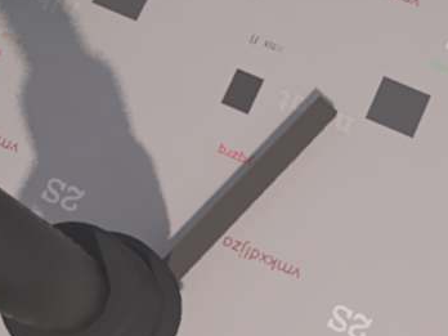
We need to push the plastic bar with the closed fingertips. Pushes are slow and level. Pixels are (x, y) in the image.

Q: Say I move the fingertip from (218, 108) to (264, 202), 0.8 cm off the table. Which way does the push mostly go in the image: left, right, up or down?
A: down

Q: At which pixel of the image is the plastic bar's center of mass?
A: (246, 191)

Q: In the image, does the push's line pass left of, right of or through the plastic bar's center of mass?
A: Right of it

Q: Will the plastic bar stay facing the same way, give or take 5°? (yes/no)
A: no
